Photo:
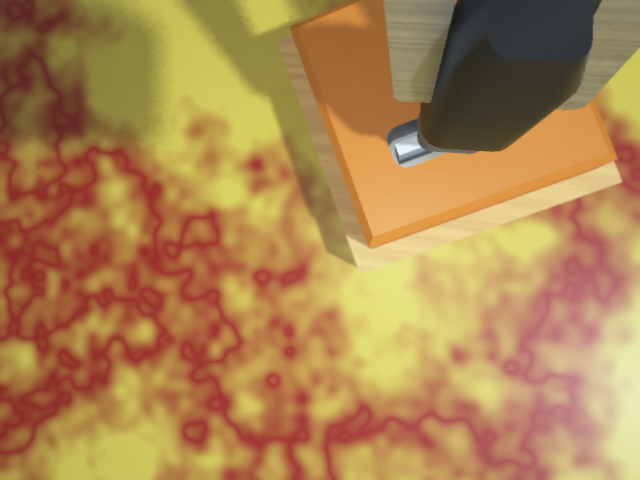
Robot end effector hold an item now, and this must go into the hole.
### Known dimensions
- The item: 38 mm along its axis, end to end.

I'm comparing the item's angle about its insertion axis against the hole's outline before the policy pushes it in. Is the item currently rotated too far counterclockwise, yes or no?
No.

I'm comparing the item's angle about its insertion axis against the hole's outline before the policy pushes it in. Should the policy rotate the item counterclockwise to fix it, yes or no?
Yes.

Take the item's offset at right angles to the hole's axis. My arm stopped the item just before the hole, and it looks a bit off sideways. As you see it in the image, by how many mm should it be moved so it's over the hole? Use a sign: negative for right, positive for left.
+4.8 mm

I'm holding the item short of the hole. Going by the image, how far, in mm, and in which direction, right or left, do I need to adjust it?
4.8 mm, left

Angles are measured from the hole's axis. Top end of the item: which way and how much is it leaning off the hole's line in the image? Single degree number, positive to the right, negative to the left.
8.1°

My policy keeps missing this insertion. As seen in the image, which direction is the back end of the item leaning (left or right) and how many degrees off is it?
Right, 8.1 degrees

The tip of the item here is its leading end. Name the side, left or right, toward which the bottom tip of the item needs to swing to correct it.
right

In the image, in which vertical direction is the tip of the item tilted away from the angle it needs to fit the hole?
Down

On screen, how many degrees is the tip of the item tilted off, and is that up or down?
3.9°, down

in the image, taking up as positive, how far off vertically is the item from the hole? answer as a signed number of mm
-0.8 mm
